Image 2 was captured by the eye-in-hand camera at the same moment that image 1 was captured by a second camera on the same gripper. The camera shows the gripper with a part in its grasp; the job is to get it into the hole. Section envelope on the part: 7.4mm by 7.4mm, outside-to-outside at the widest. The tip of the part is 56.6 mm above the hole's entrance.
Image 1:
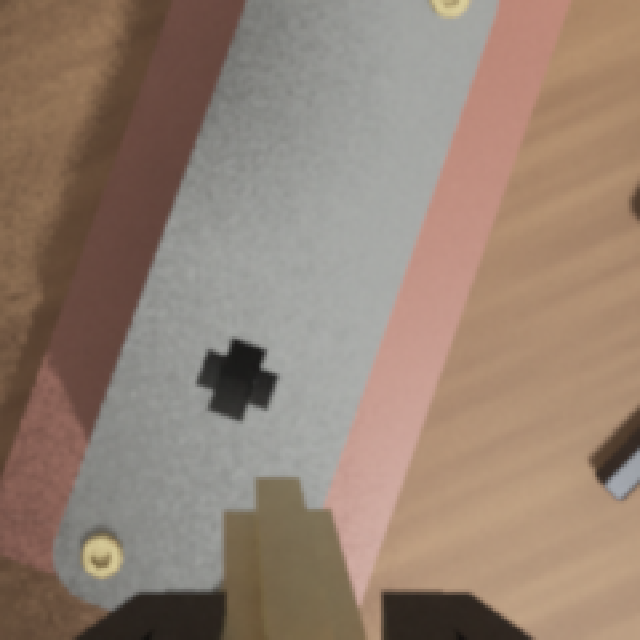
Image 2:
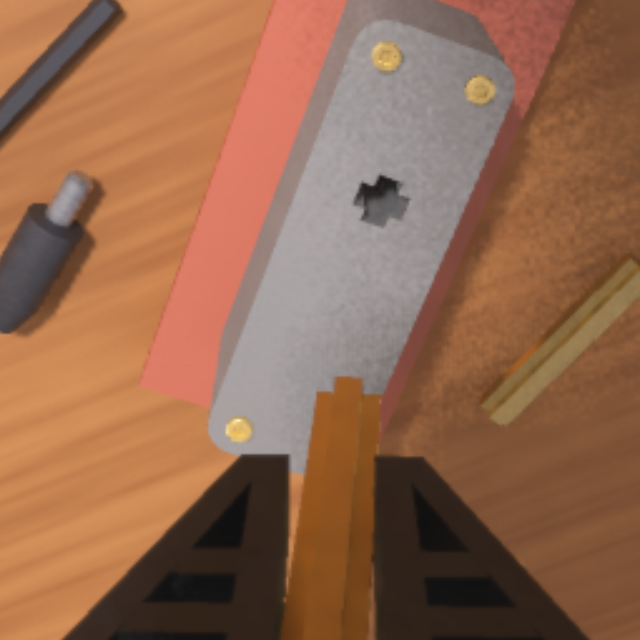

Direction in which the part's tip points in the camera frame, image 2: [0.07, -0.38, 0.92]
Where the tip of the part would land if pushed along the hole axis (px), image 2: (338, 218)
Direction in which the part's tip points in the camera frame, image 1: [-0.06, 0.08, 0.99]
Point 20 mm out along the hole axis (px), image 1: (221, 429)
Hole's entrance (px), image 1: (237, 379)
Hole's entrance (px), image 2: (381, 201)

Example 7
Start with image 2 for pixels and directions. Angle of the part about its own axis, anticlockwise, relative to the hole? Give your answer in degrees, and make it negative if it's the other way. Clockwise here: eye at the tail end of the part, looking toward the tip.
20
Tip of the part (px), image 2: (348, 403)
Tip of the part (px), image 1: (276, 532)
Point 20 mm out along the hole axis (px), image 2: (389, 252)
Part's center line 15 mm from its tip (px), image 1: (287, 612)

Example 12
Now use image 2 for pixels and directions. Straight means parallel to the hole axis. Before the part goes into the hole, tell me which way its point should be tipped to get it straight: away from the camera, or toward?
Away

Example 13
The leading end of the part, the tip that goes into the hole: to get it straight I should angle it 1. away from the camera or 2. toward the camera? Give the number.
1
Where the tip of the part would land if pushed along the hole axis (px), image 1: (300, 353)

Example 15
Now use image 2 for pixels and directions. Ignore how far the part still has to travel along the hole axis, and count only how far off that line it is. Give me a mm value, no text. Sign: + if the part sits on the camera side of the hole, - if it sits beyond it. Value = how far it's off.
-2

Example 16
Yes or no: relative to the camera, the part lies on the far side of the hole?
Yes

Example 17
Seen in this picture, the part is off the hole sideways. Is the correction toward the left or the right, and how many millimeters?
Toward the right, 7 mm

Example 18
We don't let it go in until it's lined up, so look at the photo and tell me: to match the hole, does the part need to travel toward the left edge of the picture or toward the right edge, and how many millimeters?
Toward the right edge, 7 mm

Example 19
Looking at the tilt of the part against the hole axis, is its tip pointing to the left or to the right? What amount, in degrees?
Right, 5 degrees

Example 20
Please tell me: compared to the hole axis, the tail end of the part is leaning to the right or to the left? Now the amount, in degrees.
Left, 5 degrees

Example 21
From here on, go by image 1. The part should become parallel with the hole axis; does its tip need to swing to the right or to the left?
Right

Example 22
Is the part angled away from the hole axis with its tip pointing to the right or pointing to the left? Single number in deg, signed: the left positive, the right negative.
5

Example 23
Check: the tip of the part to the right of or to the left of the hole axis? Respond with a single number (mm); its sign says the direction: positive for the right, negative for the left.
7

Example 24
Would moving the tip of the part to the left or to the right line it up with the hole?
Left
